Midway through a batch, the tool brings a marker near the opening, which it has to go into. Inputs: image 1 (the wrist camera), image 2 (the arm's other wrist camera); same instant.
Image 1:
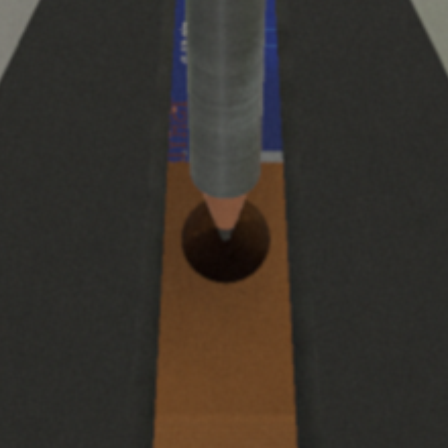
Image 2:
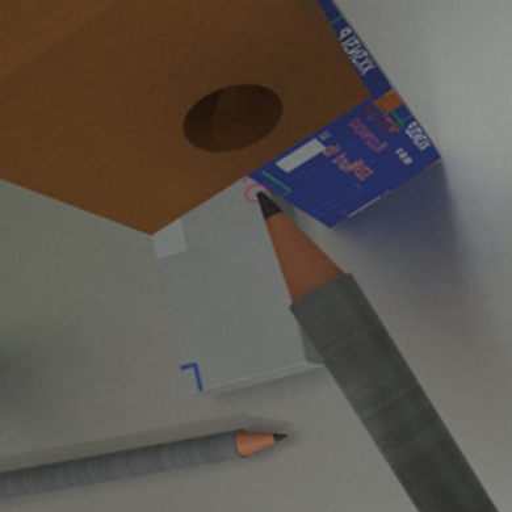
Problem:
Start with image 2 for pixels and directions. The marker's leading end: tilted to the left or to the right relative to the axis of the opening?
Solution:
Left

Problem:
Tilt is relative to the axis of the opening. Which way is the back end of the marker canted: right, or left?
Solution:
It's canted right.

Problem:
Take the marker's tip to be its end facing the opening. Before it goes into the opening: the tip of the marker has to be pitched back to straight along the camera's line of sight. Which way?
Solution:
Away from the lens

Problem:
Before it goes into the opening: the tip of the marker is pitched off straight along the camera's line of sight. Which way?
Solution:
Toward the lens

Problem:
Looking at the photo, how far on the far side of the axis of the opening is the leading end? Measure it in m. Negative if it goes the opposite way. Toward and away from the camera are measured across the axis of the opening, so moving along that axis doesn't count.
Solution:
-0.0068

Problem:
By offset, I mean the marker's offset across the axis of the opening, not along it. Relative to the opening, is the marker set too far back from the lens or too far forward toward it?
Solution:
Too far forward toward the lens, 6.8 mm.
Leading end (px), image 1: (225, 237)
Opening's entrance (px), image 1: (225, 238)
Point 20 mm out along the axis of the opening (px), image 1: (225, 192)
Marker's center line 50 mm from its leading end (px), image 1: (225, 25)
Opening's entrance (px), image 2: (234, 119)
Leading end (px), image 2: (259, 192)
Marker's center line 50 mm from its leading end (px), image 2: (424, 457)
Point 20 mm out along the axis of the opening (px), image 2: (287, 218)
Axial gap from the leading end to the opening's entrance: 0.0176 m
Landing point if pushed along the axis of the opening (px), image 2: (210, 100)
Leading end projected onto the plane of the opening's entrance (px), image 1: (225, 275)
